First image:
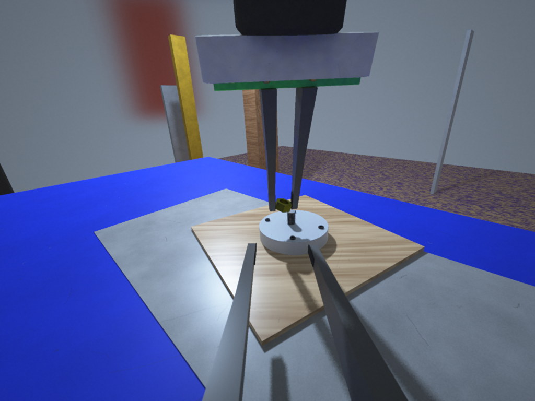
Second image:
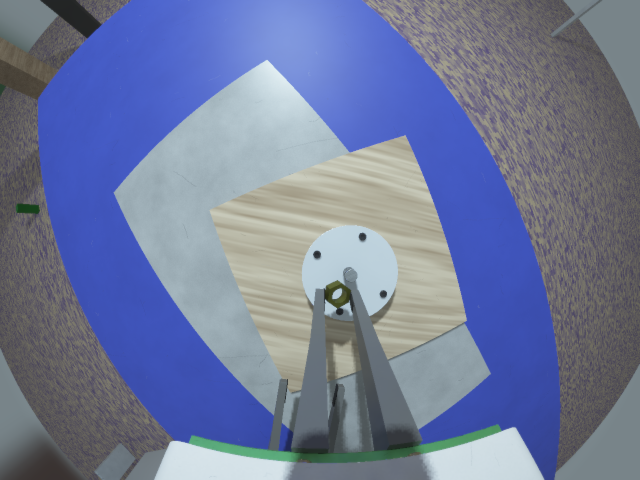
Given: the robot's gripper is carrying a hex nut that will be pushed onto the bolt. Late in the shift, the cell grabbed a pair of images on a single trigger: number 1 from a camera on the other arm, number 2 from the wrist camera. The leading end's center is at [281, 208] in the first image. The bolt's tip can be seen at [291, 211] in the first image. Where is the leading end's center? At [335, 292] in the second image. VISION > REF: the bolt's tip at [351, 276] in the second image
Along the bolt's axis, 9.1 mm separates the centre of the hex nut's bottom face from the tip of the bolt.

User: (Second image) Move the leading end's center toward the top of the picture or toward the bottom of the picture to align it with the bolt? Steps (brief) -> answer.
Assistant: Leading end at [335, 292], bolt at [351, 276]
Gap along the axis ≈ 9.1 mm
Pushed straight on, it lands at [334, 289]
Its miss has a component of 13.1 px toward the bottom of the picture
Scale that way ≈ 1.31 px/mm
Offset = 13.1 / 1.31 = 10.0 mm
Answer: up
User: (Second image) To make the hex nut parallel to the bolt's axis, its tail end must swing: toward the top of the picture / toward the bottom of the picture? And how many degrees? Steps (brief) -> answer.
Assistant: Leading end at [335, 292]
10 mm back along its center line: [340, 296]
If it were straight, that would be at [336, 295]
The difference has a component of 1.4 px toward the bottom of the picture
At about 1.42 px/mm, that's 1.4 / 1.42 = 1.0 mm
Its tail end leans asin(1.0 / 10) = 6° that way, so its leading end points toward the top of the picture
Answer: up, 6 deg
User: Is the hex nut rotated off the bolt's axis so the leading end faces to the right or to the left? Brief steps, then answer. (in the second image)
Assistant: Leading end at [335, 292]
10 mm back along its center line: [340, 296]
If it were straight, that would be at [336, 295]
The difference has a component of 4.4 px to the right
At about 1.47 px/mm, that's 4.4 / 1.47 = 3.0 mm
Its tail end leans asin(3.0 / 10) = 17° that way, so its leading end points to the left
Answer: left
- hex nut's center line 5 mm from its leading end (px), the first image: [283, 204]
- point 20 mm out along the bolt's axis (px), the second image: [355, 281]
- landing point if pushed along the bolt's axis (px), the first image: [282, 216]
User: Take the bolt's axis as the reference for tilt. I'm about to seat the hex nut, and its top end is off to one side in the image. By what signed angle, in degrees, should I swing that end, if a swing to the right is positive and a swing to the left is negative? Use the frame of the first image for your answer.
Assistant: -18°
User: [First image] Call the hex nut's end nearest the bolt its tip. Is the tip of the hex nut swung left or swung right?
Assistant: It's swung left.
